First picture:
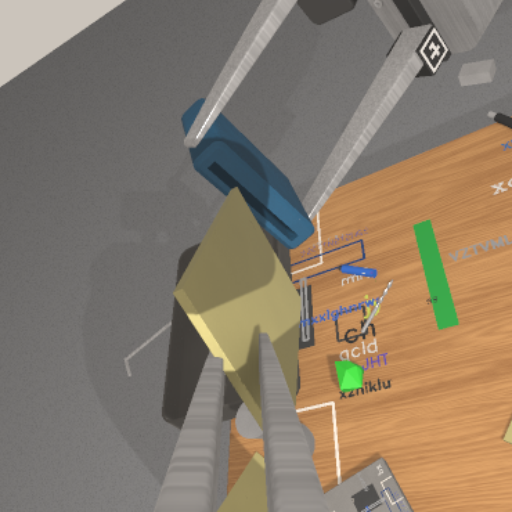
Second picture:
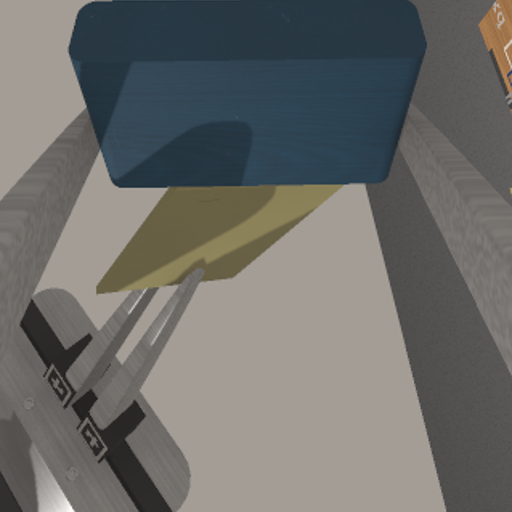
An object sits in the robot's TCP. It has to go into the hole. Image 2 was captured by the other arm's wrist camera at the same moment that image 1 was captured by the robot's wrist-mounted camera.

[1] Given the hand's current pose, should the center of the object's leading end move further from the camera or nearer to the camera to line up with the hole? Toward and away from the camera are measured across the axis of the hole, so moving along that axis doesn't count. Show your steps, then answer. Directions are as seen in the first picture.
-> The first picture: leading end at (267, 245), hole at (255, 204)
The second picture: leading end at (266, 181), hole at (247, 155)
Let g be the gap along the axis, d the offset away from the first picture's camera, and s the offset to the right in the first picture
s ≈ -2.0 mm
In the first picture it looks 16.2 mm out along the axis: 0.56 g + 0.83 d + 0.01 s = 16.2
In the second picture it looks 6.9 mm out along the axis: 0.52 g - 0.33 d + 0.79 s = 6.9
Solving: g = 20.1 mm, d = 6.0 mm
Answer: nearer
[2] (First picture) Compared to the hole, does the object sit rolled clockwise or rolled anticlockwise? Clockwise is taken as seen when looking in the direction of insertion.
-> clockwise
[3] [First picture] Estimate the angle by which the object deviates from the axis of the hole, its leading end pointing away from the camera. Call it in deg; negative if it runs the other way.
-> 21
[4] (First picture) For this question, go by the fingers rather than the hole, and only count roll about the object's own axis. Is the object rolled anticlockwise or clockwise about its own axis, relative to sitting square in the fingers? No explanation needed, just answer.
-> anticlockwise
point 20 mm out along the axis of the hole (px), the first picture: (267, 232)
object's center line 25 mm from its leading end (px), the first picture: (261, 272)
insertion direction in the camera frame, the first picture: [-0.20, -0.59, 0.78]
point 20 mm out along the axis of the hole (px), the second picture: (248, 196)
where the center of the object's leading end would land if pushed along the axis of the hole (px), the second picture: (267, 139)
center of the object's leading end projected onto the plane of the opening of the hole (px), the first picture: (256, 217)
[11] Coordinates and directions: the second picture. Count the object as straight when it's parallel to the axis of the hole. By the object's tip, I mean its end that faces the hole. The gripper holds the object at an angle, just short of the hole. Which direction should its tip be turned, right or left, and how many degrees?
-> Left, 24 degrees
